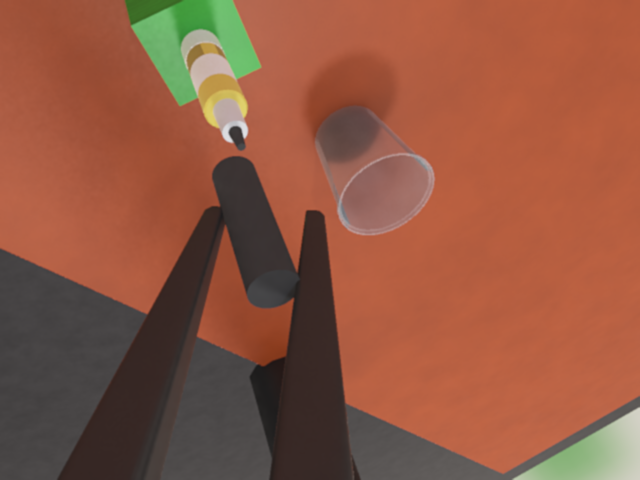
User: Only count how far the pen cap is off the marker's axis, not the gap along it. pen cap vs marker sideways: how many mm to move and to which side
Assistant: 4.9 mm, right
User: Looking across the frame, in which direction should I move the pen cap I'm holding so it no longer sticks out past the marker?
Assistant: To the right.
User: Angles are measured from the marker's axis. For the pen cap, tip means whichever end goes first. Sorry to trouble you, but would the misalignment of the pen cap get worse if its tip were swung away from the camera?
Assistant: Yes
